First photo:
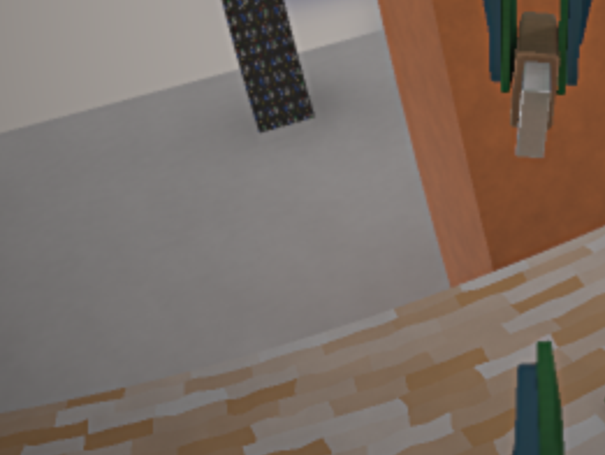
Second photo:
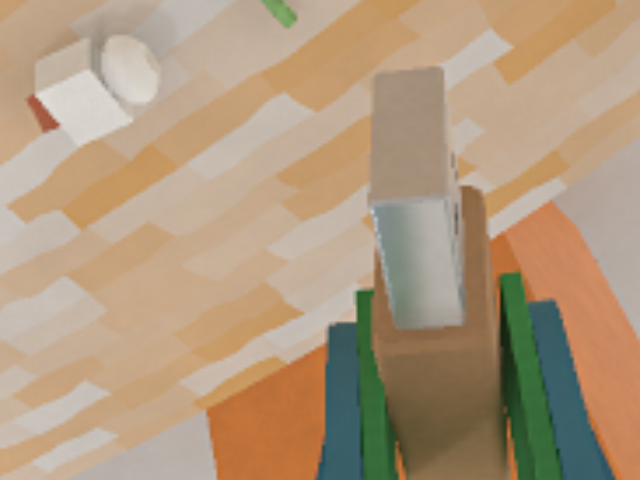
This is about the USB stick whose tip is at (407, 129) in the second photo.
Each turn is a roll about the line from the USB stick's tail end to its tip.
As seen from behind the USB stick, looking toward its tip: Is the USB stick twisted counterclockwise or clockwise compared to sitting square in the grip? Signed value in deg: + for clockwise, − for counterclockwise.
-4
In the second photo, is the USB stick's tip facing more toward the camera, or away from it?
toward
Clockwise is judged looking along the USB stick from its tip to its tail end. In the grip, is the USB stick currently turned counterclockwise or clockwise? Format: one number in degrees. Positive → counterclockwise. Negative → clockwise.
-4
